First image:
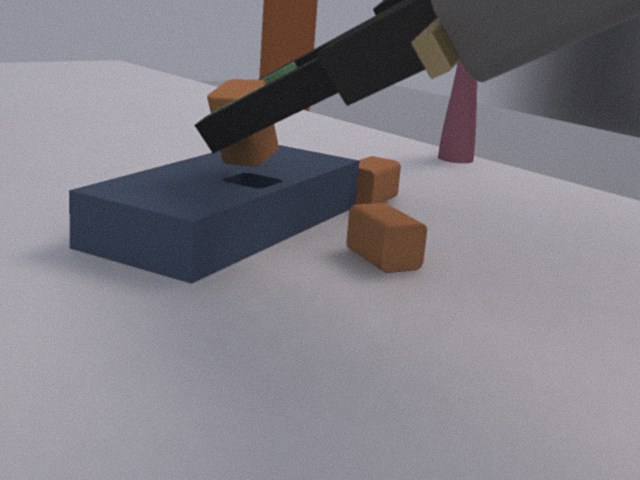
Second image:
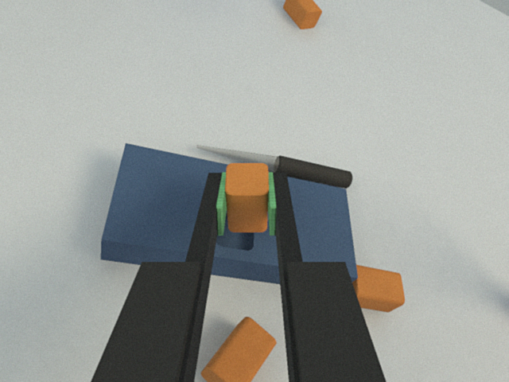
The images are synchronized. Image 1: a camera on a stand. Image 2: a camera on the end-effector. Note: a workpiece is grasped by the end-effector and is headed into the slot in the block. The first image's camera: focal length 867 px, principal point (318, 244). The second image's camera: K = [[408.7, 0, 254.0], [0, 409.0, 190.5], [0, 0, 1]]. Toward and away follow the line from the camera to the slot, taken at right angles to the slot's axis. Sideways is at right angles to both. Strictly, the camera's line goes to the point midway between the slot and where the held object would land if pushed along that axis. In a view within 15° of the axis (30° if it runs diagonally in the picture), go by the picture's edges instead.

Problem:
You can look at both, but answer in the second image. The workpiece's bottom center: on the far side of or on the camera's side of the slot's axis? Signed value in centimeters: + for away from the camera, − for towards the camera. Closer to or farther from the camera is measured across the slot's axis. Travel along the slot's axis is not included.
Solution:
0.44

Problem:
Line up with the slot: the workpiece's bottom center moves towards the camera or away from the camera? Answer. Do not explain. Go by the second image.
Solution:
Towards

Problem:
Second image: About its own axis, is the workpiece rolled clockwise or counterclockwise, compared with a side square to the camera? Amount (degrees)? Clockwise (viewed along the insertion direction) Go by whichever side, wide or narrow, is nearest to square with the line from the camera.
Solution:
Clockwise, 2 deg

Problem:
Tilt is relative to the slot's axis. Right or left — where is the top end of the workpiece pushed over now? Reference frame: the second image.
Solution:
It is pushed over to the left.

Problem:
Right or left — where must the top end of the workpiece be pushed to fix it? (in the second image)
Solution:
It must be pushed to the right.
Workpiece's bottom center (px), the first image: (251, 155)
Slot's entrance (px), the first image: (252, 180)
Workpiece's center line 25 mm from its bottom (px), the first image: (237, 93)
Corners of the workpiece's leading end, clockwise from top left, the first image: (221, 163), (244, 143), (280, 146), (258, 167)
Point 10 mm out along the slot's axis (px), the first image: (254, 154)
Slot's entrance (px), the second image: (235, 230)
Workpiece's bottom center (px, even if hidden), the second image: (247, 217)
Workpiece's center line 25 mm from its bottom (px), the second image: (247, 180)
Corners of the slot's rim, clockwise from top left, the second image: (217, 210), (254, 217), (253, 251), (215, 245)
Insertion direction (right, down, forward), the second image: [-0.31, 0.53, 0.79]
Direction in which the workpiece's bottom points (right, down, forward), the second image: [0.00, 0.64, 0.77]
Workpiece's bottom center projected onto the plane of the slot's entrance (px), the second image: (242, 225)
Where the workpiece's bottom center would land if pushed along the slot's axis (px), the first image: (249, 177)
